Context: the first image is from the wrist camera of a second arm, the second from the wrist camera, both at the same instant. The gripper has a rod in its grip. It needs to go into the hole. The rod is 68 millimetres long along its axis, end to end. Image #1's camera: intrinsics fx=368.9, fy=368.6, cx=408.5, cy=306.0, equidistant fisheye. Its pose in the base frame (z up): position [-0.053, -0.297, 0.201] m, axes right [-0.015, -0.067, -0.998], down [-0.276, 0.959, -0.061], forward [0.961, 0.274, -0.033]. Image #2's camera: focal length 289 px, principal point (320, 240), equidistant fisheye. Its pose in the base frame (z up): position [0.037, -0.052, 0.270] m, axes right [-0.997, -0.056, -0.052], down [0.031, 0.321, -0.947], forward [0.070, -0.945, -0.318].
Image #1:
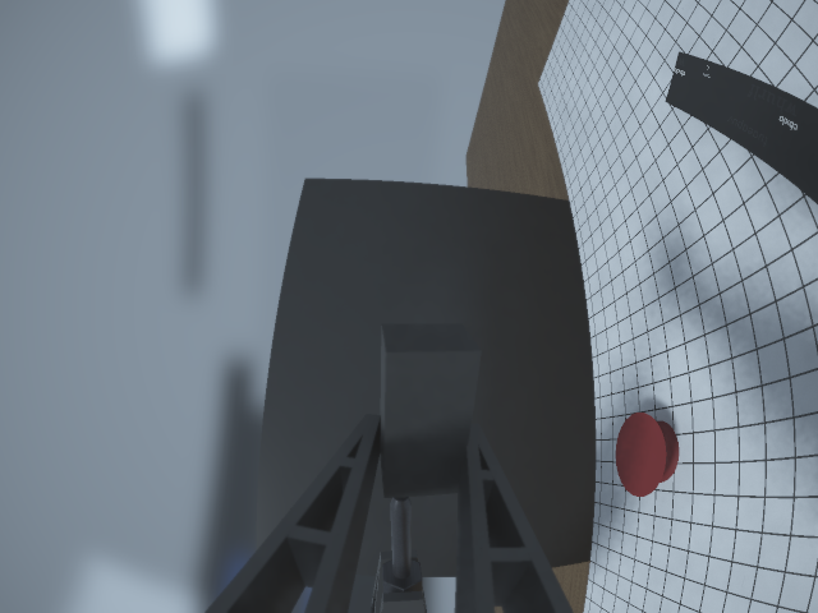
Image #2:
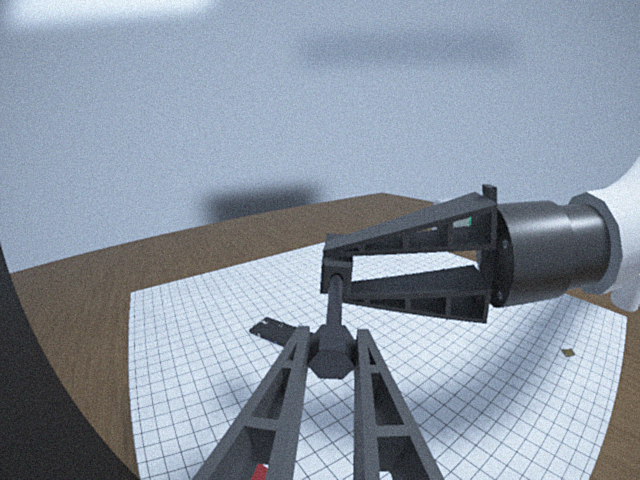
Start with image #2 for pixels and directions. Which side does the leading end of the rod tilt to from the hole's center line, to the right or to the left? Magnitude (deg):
Left, 1°

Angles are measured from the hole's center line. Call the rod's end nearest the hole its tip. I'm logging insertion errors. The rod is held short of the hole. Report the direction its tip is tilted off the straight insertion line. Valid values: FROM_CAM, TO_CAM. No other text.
TO_CAM

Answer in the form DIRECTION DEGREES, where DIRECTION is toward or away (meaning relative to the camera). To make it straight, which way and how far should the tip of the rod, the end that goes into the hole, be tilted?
away 2

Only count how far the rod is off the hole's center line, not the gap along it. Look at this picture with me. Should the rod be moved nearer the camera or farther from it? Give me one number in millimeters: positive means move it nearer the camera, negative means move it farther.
-5 mm

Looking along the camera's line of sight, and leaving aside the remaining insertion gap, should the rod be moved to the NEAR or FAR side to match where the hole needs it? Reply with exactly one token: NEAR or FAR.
FAR
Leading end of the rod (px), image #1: (400, 496)
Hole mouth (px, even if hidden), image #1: (415, 480)
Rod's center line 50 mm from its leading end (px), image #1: (401, 569)
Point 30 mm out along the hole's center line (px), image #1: (411, 533)
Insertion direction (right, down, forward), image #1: [0.04, -0.95, -0.30]
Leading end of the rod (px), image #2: (336, 278)
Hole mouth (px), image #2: (336, 279)
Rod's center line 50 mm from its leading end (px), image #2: (333, 336)
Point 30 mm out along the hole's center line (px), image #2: (334, 306)
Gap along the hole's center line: 8 mm
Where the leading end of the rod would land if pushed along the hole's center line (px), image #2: (336, 272)
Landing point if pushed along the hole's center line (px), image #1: (401, 481)

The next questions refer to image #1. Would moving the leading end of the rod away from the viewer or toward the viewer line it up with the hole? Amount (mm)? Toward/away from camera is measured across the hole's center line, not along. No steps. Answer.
Away, 1 mm

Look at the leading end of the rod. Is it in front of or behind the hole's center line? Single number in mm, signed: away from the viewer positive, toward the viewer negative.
-1
